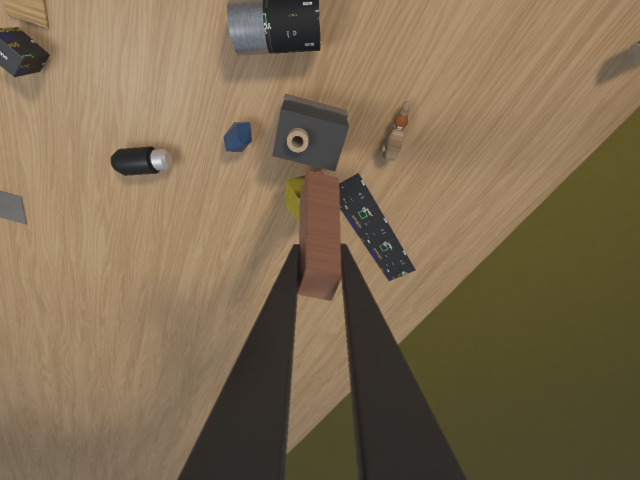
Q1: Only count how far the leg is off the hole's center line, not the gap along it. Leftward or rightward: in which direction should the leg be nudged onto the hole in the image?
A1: Leftward

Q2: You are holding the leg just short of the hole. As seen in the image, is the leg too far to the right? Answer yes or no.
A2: Yes

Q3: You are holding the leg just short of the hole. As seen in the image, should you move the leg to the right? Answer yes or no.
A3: No

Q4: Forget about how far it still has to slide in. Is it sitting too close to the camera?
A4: No

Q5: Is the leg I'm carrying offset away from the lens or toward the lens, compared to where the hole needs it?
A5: It's offset away from the lens.

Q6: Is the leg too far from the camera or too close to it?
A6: Too far from the camera, by 23.4 mm.
